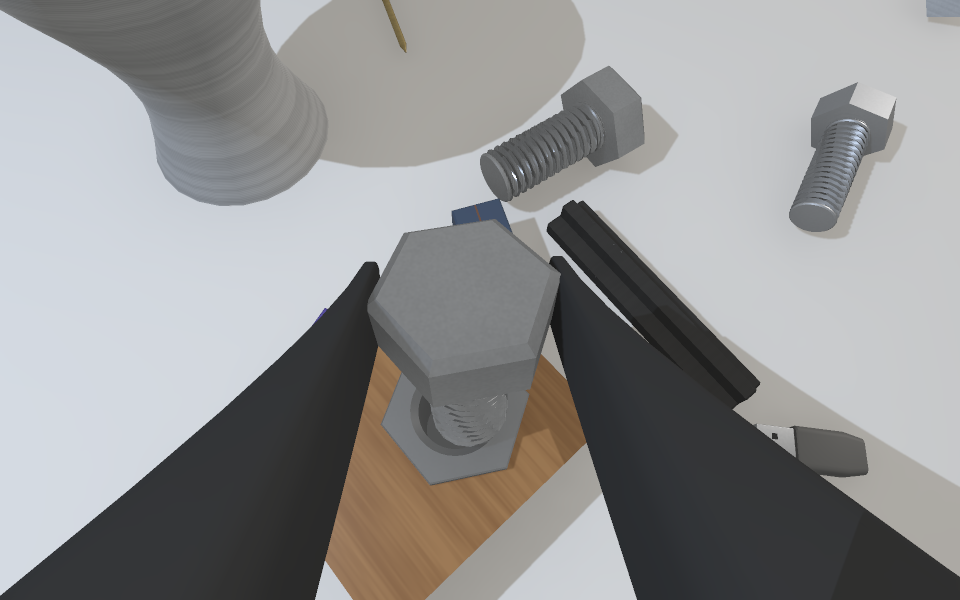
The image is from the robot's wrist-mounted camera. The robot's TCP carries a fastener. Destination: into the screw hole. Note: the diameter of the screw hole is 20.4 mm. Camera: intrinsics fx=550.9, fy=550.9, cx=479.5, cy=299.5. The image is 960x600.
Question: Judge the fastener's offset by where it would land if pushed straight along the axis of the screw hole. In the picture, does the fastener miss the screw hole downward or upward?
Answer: It misses downward in the picture.

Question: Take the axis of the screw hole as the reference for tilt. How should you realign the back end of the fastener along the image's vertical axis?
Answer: Tilt it down

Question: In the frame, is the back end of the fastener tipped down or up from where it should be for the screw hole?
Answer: up

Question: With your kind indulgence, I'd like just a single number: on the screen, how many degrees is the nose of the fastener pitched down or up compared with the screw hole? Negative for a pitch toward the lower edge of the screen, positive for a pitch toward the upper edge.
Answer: -11.0°

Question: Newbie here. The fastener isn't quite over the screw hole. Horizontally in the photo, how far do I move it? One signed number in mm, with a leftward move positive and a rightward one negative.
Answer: +3.5 mm

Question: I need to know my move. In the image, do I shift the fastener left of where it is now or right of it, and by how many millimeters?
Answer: Left of it, 3.5 mm
